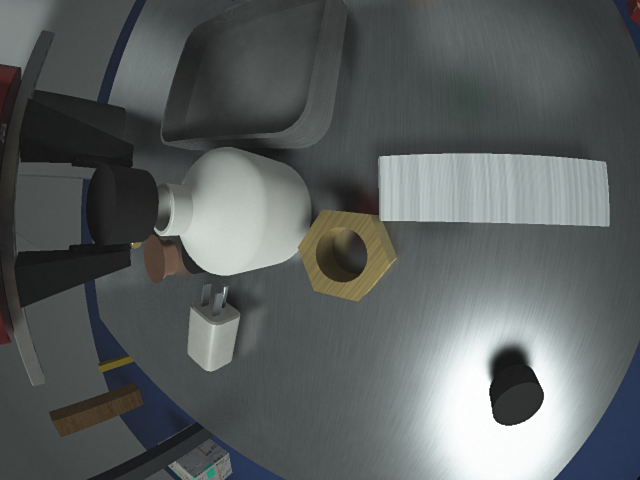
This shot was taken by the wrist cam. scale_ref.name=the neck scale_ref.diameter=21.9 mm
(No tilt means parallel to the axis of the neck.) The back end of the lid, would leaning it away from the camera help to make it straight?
Yes
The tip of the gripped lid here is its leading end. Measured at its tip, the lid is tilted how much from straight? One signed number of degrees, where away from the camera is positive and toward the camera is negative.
+9°
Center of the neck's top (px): (160, 209)
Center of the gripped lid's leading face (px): (138, 205)
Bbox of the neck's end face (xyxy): [150, 184, 173, 235]
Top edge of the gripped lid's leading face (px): (141, 169)
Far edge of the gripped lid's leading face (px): (122, 205)
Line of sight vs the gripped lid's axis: 58°
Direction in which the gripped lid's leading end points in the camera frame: [0.32, -0.03, 0.95]
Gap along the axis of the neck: 10.5 mm
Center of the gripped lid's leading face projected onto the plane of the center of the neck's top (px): (161, 206)
